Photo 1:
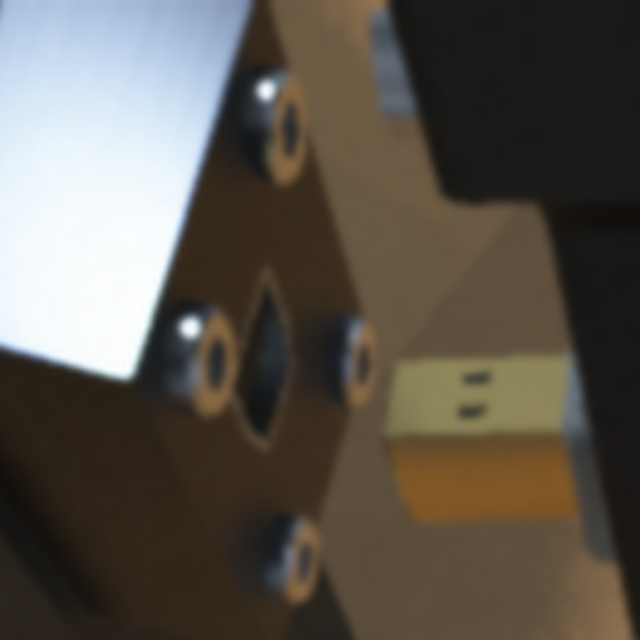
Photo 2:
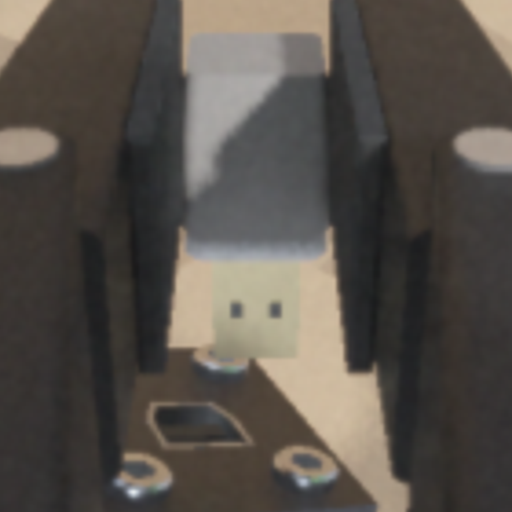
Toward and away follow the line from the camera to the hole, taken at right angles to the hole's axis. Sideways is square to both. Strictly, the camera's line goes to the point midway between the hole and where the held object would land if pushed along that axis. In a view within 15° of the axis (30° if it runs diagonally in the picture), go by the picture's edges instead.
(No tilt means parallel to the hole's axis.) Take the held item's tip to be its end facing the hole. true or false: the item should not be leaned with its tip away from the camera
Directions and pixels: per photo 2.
true
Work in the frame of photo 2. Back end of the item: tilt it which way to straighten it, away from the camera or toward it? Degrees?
Away from the camera, 12°
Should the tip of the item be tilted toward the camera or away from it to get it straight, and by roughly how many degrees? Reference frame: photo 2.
Toward the camera, 12°
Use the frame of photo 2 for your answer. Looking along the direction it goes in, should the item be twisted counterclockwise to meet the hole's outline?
Yes.
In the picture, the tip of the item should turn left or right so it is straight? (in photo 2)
left
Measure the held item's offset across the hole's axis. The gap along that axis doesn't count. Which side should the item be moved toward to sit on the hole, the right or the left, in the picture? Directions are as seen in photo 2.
left
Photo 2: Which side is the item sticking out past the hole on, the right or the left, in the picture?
right
